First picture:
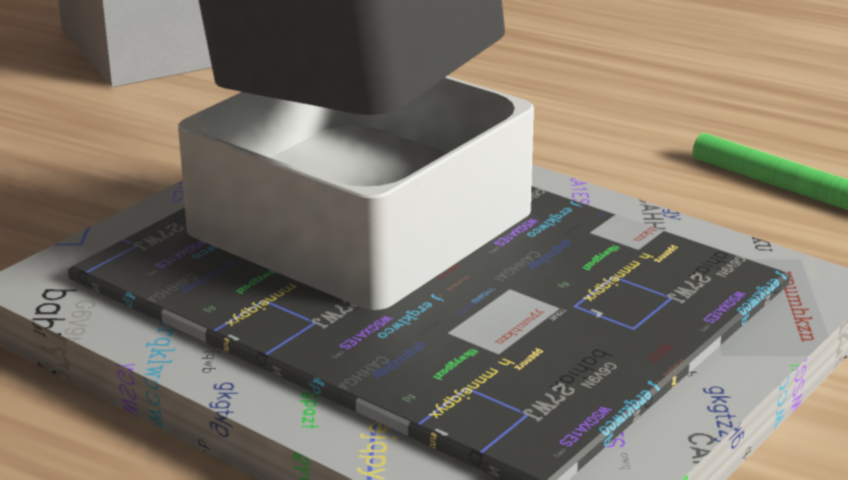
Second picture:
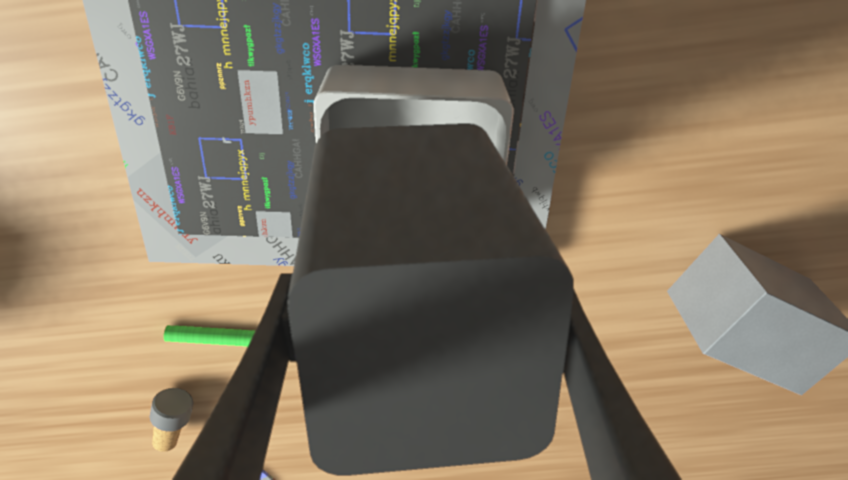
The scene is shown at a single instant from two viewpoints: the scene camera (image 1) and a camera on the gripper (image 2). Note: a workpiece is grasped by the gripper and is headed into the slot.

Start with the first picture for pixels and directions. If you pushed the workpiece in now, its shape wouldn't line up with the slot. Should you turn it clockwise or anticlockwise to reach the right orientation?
Turn it clockwise.
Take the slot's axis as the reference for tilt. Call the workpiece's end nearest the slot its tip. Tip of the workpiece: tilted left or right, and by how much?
Right by 7°
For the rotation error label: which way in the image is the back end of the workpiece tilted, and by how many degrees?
Left, 7°
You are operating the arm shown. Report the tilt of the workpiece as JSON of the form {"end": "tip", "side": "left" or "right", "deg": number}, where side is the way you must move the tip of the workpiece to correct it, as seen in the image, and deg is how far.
{"end": "tip", "side": "left", "deg": 7}
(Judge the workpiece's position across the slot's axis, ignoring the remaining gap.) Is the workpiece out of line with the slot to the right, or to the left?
right
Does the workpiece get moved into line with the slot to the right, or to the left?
left
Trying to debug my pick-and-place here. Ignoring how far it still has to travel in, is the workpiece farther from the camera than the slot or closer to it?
Closer
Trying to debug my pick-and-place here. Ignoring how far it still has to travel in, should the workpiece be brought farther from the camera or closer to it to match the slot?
Farther
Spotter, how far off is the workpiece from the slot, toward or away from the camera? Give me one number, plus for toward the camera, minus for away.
+1 mm
